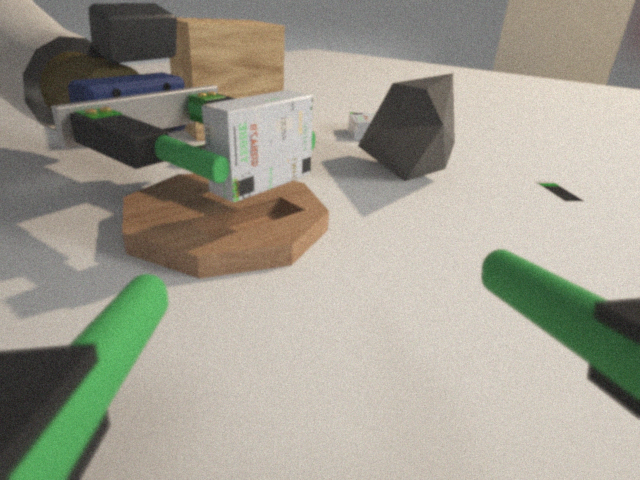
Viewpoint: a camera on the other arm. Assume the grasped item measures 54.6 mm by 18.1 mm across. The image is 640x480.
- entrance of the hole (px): (250, 215)
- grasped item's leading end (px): (262, 183)
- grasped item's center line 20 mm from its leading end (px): (262, 145)
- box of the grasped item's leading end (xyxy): [211, 166, 308, 202]
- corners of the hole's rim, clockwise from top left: (190, 222), (280, 196), (305, 209), (214, 239)
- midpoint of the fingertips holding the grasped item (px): (270, 154)
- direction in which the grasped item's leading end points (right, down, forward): [-0.04, 0.87, 0.49]
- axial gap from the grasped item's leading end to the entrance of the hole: 21 mm
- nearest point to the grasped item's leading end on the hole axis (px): (250, 180)
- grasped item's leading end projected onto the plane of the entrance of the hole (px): (263, 219)
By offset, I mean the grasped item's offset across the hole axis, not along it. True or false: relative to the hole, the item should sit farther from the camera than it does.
True
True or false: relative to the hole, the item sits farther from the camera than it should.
False
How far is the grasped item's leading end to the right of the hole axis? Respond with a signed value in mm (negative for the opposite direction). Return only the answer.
7
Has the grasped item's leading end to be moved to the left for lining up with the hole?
yes
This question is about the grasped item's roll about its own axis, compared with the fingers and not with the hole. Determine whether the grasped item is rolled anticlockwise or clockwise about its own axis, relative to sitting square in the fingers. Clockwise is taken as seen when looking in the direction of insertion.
clockwise
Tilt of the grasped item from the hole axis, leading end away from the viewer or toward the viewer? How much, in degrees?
0.8 degrees away
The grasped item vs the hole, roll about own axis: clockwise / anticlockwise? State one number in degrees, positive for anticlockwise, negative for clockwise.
6.4
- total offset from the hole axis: 8 mm
